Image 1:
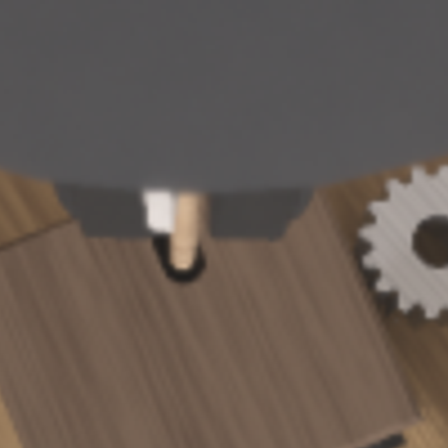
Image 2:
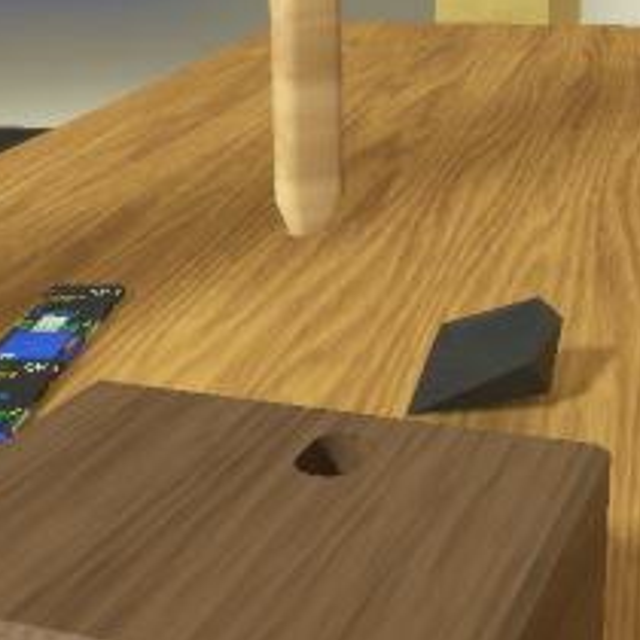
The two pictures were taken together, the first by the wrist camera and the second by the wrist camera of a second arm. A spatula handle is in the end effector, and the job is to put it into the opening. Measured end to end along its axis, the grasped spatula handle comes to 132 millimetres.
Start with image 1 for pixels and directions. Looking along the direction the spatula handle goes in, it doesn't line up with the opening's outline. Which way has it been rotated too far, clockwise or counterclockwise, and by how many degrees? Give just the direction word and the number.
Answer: clockwise 33.8

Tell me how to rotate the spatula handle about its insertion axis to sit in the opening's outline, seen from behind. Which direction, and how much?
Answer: Counterclockwise, 33.8 degrees

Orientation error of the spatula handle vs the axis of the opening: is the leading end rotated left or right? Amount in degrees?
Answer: 0.0 degrees

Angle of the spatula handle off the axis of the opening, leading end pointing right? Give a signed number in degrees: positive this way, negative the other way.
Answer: 0.0

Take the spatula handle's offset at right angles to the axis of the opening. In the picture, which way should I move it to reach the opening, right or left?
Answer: left

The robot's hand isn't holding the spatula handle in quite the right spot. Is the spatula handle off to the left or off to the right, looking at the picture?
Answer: It's off to the right.

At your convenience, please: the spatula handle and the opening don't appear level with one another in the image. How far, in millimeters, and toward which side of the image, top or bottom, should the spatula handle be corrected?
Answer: Toward the top, 5 mm

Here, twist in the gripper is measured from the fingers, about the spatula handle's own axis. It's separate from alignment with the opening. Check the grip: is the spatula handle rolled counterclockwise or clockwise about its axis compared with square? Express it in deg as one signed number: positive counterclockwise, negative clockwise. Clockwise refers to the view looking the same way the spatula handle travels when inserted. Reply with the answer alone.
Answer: -10.2
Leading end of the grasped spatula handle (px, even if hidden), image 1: [184, 248]
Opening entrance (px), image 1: [178, 251]
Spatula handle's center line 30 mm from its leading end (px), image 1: [185, 213]
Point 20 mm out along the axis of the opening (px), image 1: [178, 232]
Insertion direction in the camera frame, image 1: [0.00, 0.10, 1.00]
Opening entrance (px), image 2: [335, 454]
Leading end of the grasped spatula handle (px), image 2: [310, 231]
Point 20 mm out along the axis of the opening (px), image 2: [333, 296]
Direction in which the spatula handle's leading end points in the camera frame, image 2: [0.01, 0.96, 0.27]
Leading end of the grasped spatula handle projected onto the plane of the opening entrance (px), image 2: [315, 468]
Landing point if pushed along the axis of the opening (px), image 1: [184, 274]

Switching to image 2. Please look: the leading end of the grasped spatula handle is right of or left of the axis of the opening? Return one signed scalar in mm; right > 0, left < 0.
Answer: -2

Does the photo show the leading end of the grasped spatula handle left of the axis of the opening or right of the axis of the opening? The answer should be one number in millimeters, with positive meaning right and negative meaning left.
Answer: -2
